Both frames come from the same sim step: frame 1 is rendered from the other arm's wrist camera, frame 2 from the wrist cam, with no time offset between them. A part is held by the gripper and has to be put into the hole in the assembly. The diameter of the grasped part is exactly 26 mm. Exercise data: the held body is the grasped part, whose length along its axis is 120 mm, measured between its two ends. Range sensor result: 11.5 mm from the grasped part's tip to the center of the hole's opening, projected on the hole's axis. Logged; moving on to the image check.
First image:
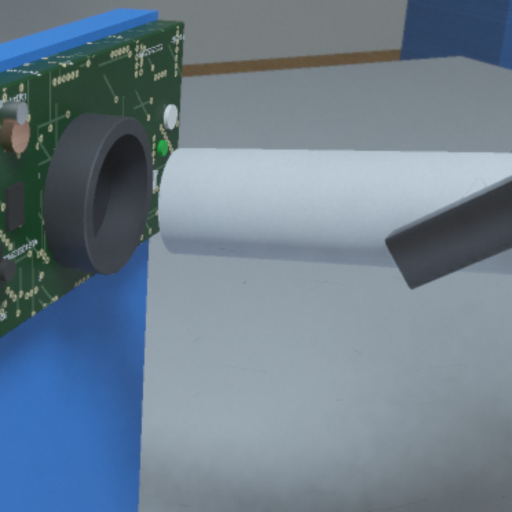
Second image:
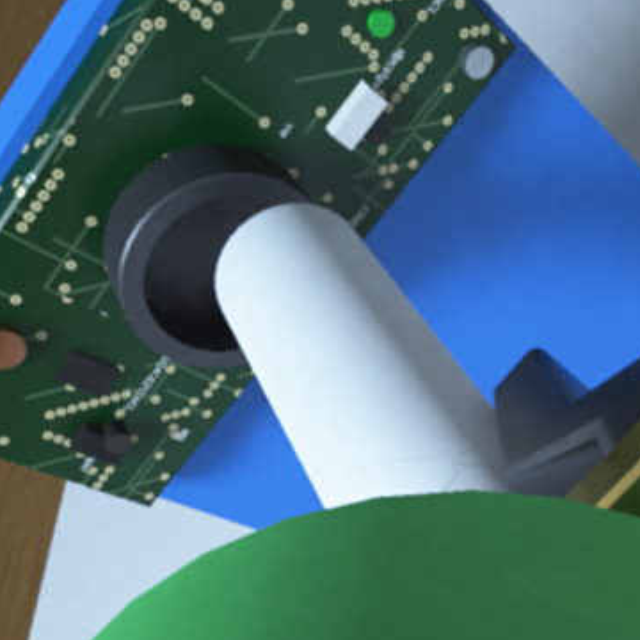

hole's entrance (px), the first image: (121, 197)
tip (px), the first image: (178, 201)
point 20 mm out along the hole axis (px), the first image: (196, 208)
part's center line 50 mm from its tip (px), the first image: (384, 209)
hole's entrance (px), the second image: (232, 278)
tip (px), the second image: (292, 277)
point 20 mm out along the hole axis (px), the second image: (270, 340)
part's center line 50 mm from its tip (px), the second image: (401, 444)
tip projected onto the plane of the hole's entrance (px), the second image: (270, 243)
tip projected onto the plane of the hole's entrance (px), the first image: (136, 195)

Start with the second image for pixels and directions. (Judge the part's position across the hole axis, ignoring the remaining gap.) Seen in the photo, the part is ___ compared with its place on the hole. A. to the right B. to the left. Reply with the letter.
A

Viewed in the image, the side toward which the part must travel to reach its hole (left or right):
Left

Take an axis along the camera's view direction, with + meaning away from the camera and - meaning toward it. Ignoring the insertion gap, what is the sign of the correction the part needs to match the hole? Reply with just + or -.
+

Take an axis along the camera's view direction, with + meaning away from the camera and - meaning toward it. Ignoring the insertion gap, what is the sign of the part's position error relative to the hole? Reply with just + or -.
-

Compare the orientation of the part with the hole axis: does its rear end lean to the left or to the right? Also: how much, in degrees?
left, 1 degree

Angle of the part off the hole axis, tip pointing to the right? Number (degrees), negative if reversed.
1

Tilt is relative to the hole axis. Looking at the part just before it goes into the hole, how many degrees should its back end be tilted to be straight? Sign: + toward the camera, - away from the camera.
-5°
